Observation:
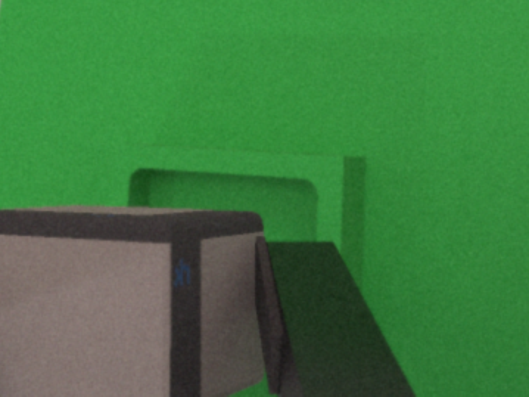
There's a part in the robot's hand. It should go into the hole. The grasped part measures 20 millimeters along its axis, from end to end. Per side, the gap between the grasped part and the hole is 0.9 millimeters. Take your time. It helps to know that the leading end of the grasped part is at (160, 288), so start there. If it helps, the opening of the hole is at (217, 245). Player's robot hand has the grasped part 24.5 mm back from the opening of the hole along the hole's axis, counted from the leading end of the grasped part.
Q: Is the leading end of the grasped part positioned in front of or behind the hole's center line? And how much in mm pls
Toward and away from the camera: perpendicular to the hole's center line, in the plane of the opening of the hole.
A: in front, 1.4 mm
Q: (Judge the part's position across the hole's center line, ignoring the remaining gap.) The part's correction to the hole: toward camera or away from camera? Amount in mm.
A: Away from camera, 1.4 mm.
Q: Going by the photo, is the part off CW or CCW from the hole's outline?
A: It's off 3° CCW.
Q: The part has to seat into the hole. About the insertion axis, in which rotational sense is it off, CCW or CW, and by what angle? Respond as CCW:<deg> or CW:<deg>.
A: CCW:3
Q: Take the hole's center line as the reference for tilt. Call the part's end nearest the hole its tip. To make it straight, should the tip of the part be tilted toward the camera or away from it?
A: The tip should be tilted 7° away from the camera.
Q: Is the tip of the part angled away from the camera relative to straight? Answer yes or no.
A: no
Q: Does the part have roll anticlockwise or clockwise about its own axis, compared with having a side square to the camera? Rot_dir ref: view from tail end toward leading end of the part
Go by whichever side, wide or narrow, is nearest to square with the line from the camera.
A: clockwise
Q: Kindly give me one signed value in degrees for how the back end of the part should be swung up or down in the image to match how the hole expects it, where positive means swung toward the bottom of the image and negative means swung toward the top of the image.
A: +3°
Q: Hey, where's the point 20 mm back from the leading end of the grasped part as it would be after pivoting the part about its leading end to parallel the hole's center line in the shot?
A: (74, 316)
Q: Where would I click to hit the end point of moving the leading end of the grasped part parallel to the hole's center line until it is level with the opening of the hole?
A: (233, 264)
